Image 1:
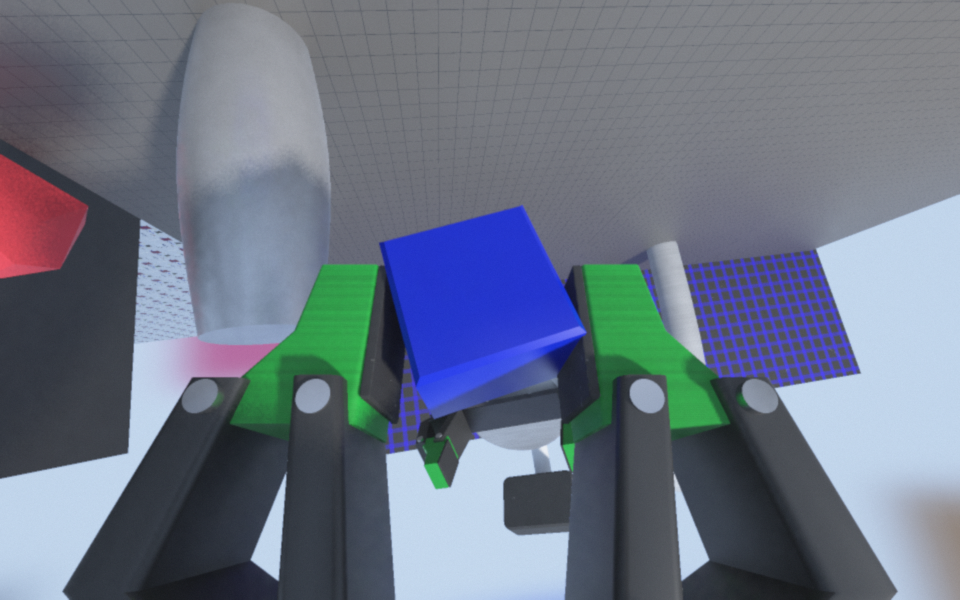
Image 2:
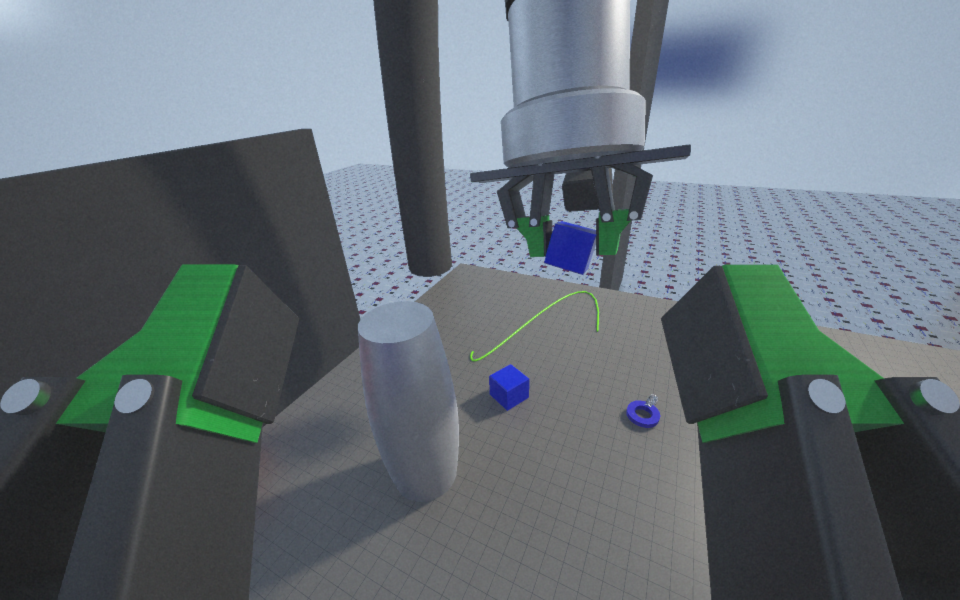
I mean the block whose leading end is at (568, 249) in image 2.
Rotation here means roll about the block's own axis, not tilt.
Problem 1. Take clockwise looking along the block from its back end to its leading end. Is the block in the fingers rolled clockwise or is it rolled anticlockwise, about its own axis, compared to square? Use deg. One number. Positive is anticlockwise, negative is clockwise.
18
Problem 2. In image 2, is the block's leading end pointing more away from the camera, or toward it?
Toward
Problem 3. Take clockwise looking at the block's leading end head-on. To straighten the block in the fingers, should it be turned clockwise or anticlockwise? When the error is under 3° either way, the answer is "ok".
Anticlockwise
